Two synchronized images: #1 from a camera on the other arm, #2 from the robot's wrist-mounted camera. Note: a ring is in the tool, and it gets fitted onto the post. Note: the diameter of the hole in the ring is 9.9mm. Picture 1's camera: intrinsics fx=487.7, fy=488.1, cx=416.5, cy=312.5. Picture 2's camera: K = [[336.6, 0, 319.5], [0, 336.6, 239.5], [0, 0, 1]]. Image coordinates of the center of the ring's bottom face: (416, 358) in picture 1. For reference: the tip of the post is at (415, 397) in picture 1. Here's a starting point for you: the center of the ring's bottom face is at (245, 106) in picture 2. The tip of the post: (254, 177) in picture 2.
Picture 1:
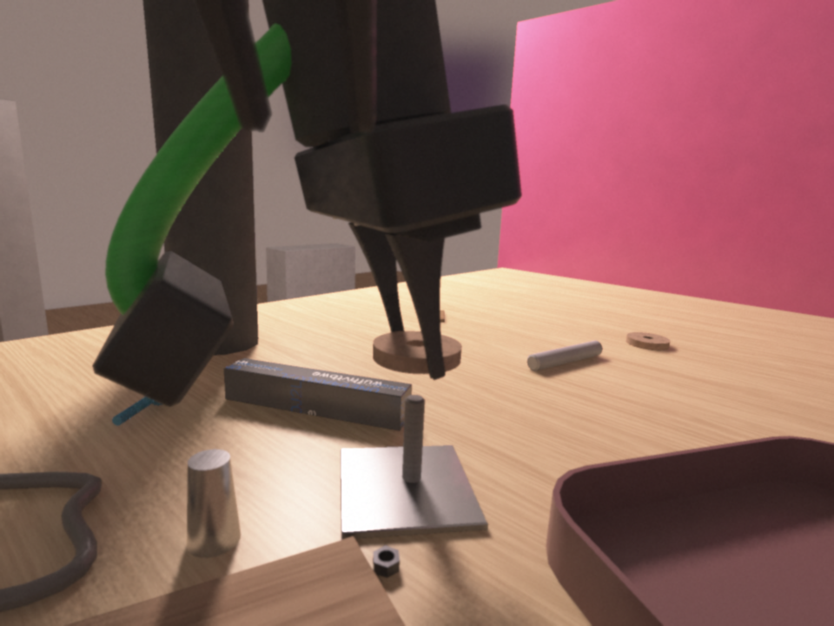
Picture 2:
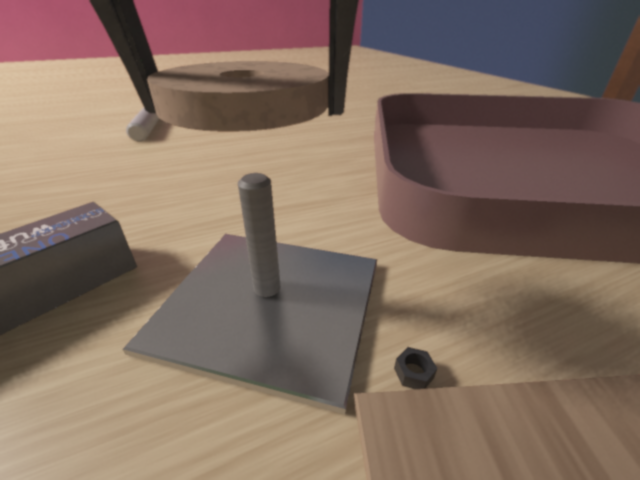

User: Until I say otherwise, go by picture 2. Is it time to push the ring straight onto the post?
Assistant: Yes. It's lined up and straight, so push it straight on.
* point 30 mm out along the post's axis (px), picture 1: (418, 334)
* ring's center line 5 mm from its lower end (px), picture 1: (417, 348)
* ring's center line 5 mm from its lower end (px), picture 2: (243, 83)
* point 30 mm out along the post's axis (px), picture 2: (238, 53)
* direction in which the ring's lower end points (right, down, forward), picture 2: [-0.01, 0.82, 0.58]
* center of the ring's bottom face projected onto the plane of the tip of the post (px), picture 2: (254, 178)
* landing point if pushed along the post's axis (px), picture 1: (414, 397)

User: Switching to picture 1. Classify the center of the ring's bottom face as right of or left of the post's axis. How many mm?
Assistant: left, 0.1 mm
